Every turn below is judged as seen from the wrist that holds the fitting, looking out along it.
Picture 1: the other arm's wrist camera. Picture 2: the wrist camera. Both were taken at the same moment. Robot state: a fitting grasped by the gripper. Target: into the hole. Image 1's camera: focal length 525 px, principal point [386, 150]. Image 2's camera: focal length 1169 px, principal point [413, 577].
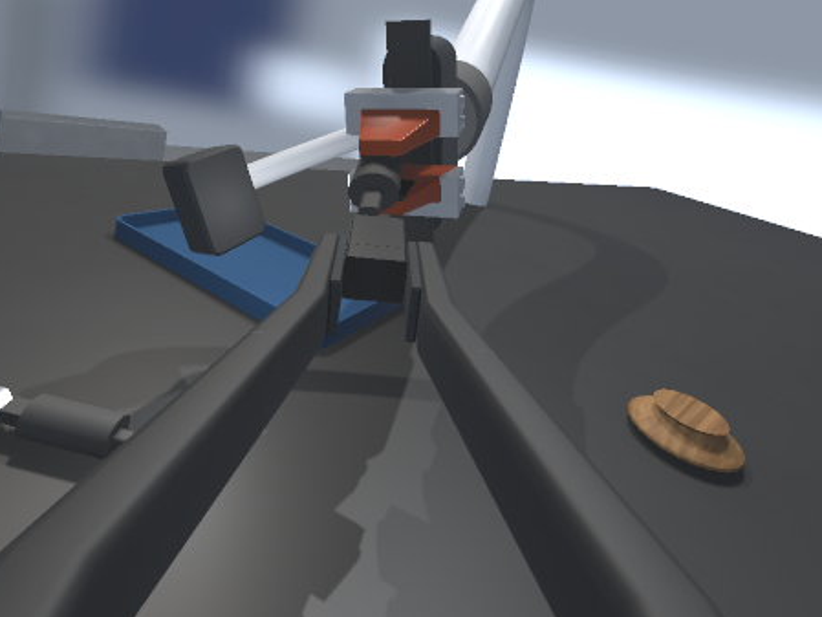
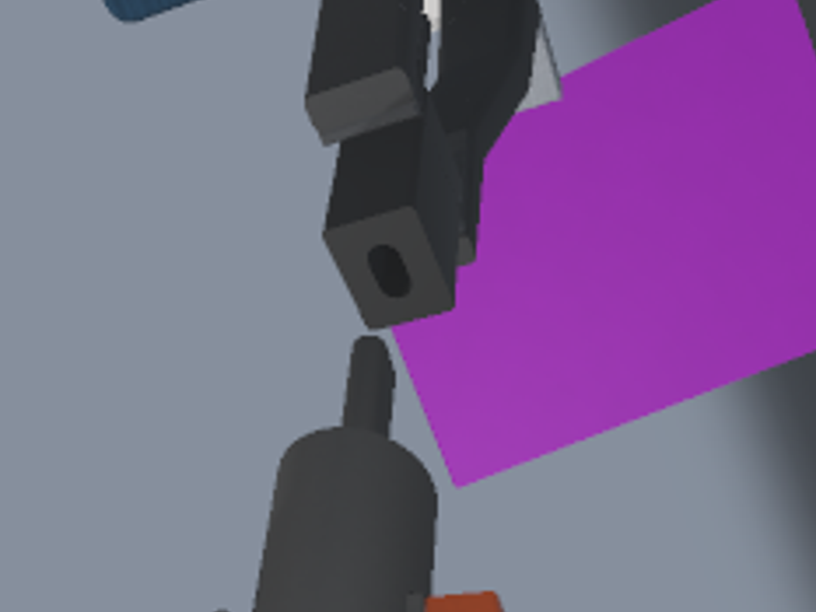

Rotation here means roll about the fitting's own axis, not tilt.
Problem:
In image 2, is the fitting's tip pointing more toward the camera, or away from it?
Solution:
away

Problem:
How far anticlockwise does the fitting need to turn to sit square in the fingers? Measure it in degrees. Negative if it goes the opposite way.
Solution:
0
